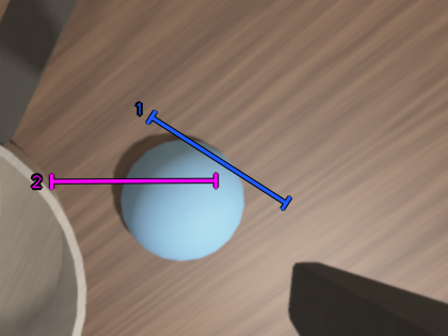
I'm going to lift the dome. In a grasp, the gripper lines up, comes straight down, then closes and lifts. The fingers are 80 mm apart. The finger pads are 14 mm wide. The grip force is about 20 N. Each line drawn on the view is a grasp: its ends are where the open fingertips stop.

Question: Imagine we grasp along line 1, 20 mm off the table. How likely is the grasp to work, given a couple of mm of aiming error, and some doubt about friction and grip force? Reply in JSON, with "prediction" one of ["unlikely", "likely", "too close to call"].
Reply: {"prediction": "unlikely"}
